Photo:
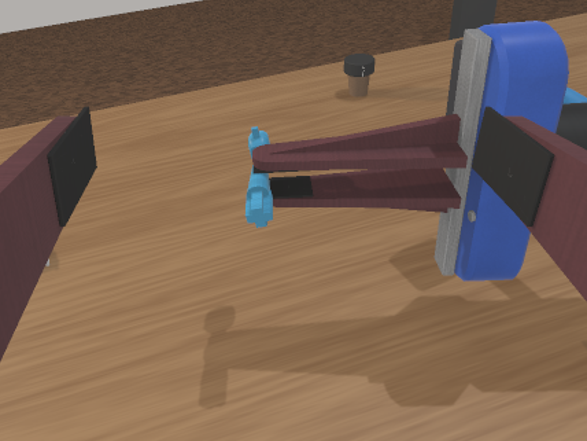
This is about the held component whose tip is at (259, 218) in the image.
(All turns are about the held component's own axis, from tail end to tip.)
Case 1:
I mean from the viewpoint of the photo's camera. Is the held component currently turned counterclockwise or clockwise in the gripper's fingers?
counterclockwise

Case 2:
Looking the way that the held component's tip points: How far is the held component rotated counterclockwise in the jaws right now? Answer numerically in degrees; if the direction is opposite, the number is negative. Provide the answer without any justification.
-8
